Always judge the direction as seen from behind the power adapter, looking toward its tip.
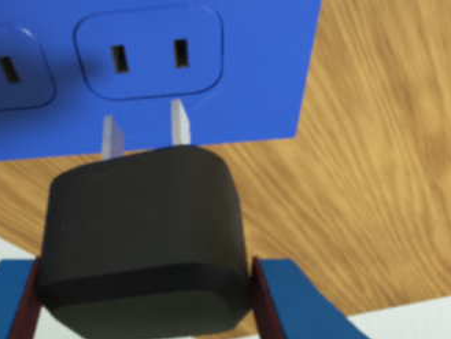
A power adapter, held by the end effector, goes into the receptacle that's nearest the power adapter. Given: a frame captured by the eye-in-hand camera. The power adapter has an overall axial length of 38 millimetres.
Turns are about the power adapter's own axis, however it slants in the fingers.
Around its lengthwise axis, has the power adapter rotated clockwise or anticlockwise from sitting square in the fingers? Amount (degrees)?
anticlockwise, 19°
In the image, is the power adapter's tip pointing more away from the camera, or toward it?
away
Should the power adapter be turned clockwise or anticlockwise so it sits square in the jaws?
clockwise
